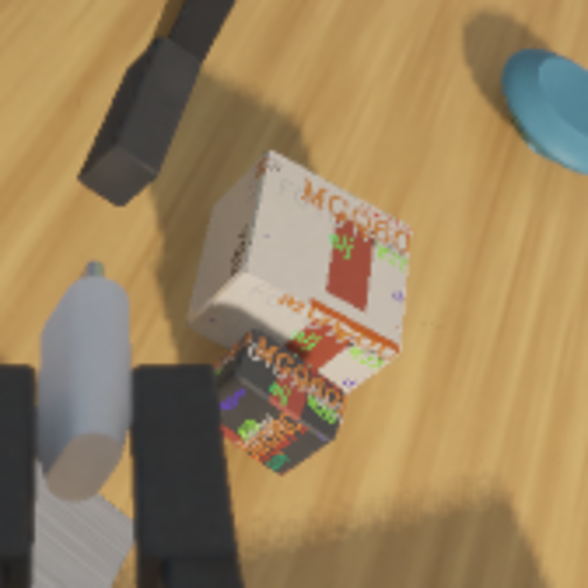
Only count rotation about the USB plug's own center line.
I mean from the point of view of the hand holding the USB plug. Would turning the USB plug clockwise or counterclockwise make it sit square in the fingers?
counterclockwise
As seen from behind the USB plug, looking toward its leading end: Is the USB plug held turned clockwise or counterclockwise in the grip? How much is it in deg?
clockwise, 28°
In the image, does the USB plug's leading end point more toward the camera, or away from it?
away
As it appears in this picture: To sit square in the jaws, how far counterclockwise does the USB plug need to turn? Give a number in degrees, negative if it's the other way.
28
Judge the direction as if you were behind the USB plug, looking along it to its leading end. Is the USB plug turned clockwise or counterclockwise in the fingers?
clockwise
